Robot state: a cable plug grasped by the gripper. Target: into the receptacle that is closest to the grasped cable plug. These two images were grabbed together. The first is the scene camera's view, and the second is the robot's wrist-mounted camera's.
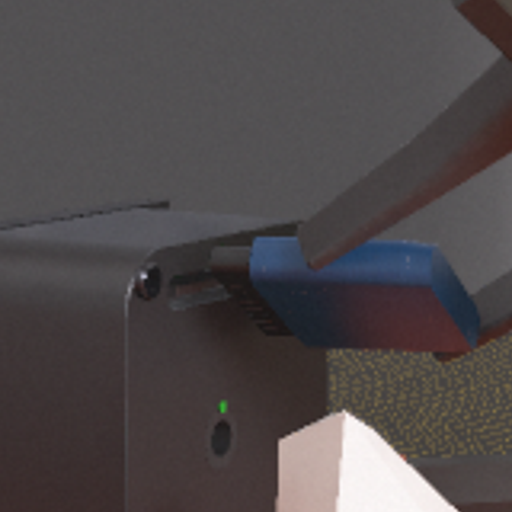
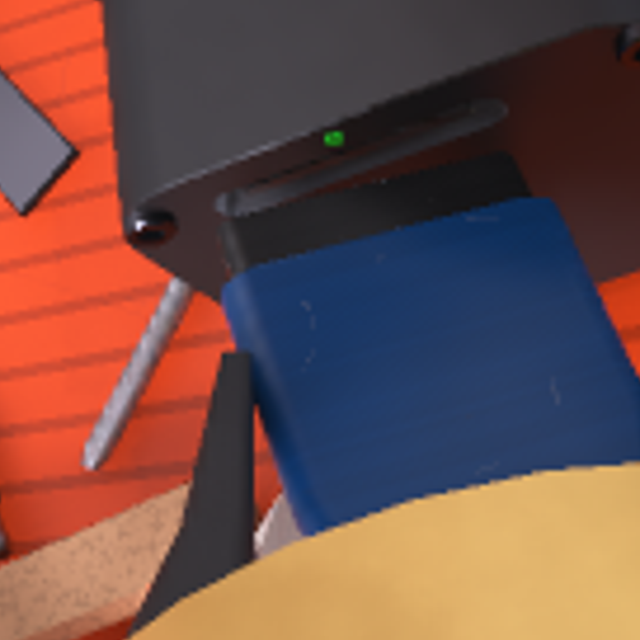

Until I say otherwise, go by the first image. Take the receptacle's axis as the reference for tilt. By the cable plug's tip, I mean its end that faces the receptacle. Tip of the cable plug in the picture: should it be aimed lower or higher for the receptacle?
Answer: higher
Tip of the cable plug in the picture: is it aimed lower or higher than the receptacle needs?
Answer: lower
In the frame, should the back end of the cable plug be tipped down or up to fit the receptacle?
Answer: down
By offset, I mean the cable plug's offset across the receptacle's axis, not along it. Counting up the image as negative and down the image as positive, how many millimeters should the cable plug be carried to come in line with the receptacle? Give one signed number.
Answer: -1 mm
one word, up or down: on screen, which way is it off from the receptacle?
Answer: down
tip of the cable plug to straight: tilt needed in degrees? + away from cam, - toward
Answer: +11°
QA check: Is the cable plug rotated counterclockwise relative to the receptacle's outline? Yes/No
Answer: No
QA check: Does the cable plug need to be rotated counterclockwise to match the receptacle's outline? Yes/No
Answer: Yes
